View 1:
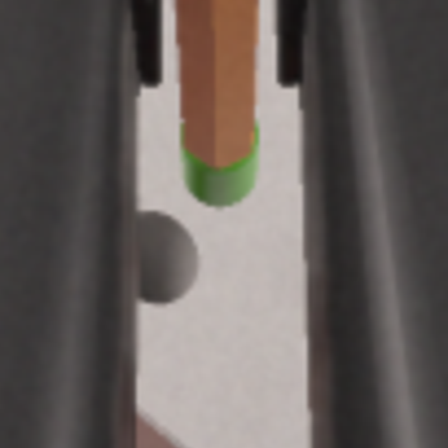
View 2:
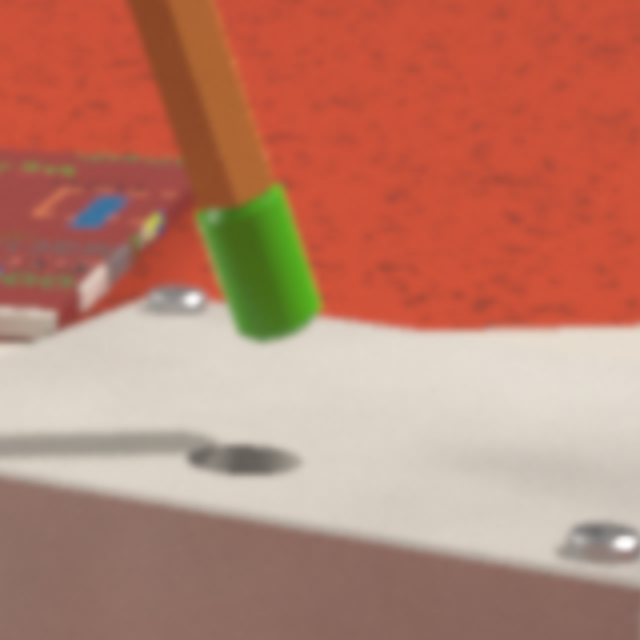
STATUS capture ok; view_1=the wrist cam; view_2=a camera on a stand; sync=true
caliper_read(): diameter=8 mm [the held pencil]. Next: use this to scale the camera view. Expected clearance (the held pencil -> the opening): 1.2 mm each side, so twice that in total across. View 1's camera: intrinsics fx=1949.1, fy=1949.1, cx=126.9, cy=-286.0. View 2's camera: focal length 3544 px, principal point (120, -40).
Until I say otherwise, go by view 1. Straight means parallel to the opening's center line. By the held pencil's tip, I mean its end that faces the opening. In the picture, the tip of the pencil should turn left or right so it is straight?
left
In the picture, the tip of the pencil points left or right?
right
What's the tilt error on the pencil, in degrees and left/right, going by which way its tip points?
20° right
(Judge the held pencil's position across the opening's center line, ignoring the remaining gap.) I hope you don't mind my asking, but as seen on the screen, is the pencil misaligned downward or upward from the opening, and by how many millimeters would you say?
Upward, 6.0 mm
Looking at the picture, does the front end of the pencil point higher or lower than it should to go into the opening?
higher
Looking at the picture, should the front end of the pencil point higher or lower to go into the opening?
lower
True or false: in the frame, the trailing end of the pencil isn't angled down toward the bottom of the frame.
False
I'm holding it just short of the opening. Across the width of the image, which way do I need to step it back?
To the left.
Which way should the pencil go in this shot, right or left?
It should go left.
